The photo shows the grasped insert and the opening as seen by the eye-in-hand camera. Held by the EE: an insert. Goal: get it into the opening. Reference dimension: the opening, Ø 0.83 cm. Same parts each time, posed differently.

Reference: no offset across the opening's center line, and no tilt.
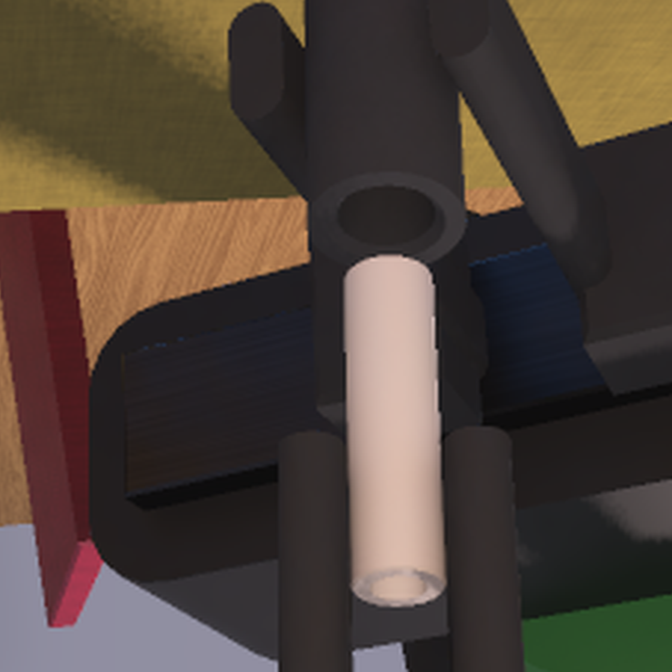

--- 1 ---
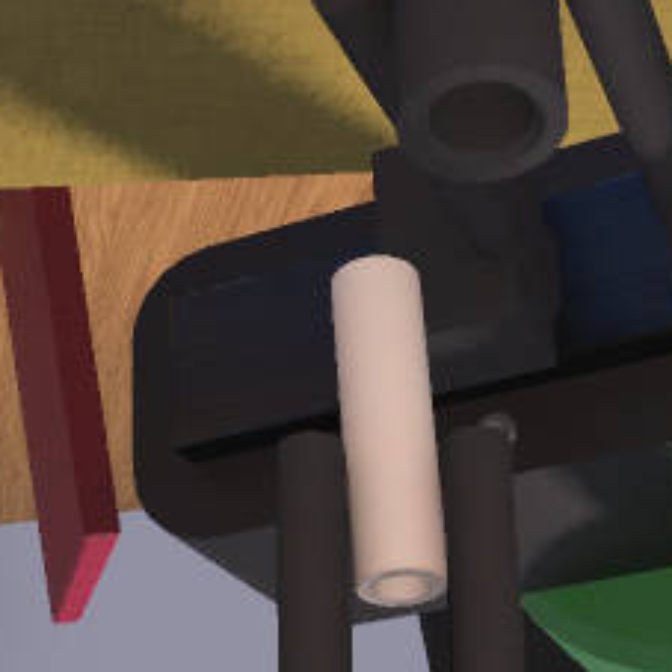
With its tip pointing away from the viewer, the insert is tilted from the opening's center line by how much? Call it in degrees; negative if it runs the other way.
0
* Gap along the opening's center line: 6.4 mm
